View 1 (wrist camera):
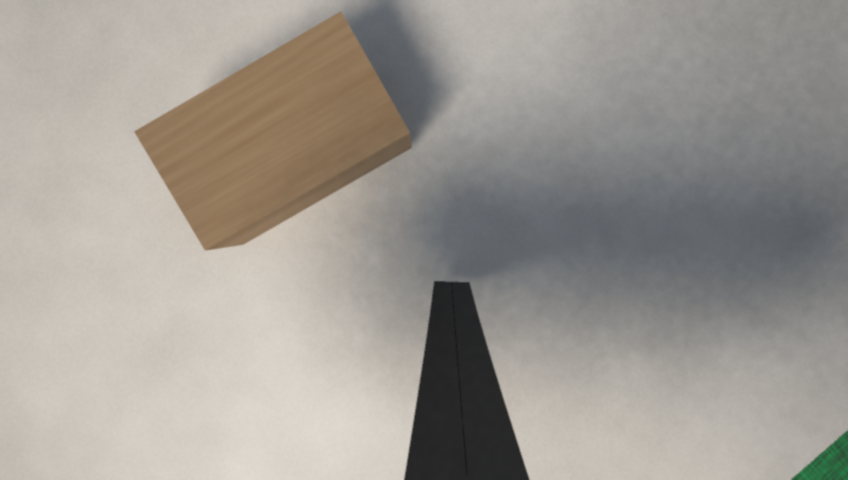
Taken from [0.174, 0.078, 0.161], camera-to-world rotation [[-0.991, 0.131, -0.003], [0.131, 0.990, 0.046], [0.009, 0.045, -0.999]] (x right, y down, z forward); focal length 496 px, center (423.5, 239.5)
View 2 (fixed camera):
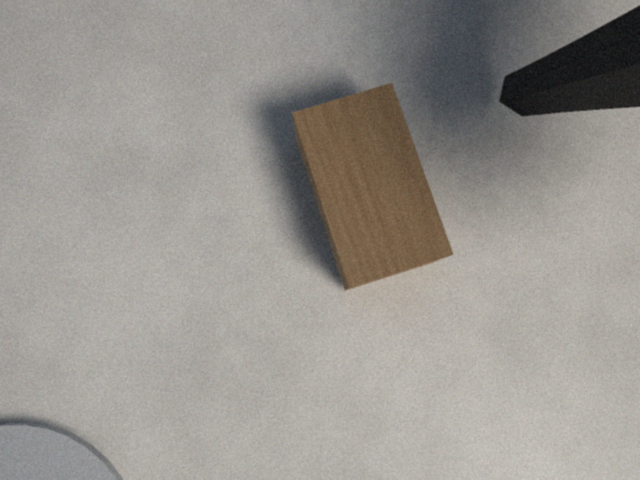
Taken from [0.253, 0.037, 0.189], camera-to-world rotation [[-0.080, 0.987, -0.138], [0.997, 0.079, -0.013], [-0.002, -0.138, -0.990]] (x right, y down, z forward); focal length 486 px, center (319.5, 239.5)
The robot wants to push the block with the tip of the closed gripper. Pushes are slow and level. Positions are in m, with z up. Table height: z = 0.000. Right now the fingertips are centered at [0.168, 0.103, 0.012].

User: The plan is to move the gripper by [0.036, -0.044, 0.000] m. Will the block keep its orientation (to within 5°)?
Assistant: Yes.
